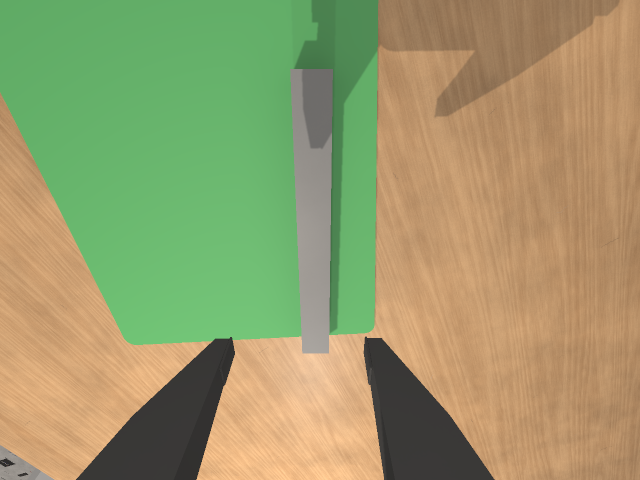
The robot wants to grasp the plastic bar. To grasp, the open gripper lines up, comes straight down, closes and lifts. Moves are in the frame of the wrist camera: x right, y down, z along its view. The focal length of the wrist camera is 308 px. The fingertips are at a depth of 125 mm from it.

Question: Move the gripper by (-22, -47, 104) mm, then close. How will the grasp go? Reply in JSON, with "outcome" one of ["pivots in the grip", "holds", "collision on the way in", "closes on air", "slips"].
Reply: {"outcome": "collision on the way in"}

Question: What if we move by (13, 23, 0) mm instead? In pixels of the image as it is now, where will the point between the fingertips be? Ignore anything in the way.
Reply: (330, 401)

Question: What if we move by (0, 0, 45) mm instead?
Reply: (304, 316)

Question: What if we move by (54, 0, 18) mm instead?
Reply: (418, 330)

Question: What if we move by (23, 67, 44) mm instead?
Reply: (346, 439)

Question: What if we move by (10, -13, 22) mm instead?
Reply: (322, 301)

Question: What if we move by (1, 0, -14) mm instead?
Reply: (298, 357)

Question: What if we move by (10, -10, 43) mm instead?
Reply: (322, 299)
